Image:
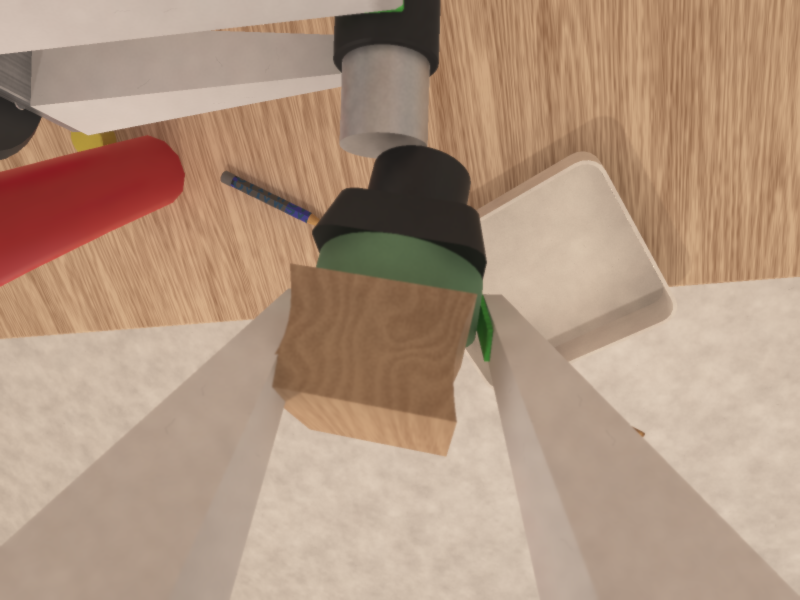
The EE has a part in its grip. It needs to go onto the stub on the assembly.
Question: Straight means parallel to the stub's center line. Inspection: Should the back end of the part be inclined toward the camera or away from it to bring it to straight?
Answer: The back end should be inclined 20° away from the camera.
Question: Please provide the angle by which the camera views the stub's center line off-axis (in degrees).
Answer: 73°
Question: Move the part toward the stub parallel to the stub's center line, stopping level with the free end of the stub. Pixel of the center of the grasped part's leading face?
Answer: (422, 154)
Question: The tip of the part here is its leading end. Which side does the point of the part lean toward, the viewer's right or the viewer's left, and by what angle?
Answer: The viewer's right, 10°
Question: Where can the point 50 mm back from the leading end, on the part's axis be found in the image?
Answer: (385, 343)
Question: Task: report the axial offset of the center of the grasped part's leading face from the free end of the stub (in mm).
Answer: 6 mm
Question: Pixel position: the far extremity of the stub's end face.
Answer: (384, 159)
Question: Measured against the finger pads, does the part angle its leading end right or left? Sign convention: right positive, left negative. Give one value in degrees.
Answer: 10
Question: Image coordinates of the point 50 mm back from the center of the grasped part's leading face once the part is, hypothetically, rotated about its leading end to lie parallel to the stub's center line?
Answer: (416, 354)
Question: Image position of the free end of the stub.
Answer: (383, 146)
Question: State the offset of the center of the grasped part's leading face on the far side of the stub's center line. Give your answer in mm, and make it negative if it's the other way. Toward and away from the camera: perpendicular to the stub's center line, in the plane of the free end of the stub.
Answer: 7
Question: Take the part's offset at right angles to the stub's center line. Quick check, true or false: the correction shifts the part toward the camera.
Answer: True
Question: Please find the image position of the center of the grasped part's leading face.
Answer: (421, 176)
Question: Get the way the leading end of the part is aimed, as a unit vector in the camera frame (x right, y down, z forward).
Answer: [0.20, -0.91, 0.36]
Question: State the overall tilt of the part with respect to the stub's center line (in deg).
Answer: 22°
